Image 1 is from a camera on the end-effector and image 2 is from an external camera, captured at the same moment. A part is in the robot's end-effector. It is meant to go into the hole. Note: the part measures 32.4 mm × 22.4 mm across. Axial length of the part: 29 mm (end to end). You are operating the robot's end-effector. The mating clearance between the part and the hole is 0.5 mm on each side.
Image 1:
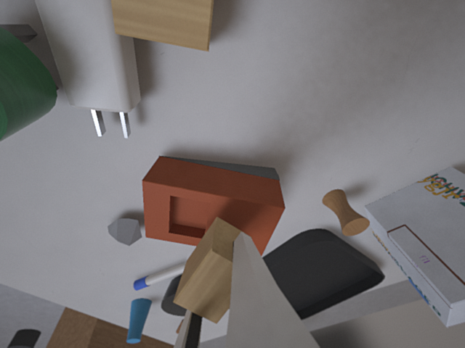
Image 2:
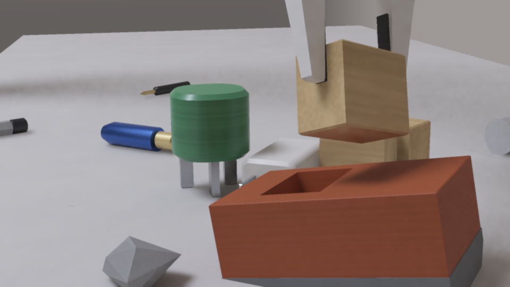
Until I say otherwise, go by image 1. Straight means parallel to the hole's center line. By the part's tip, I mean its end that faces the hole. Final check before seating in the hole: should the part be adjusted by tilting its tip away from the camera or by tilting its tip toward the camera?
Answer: It should be adjusted by tilting its tip 20° toward the camera.

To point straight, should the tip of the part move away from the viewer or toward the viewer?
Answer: toward

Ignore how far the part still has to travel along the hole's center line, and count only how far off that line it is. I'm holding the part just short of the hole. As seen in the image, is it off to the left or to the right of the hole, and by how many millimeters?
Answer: To the right, 21 mm

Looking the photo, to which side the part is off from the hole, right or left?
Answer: Right

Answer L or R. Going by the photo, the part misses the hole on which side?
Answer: R

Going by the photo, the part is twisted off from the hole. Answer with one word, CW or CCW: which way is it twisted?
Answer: CW
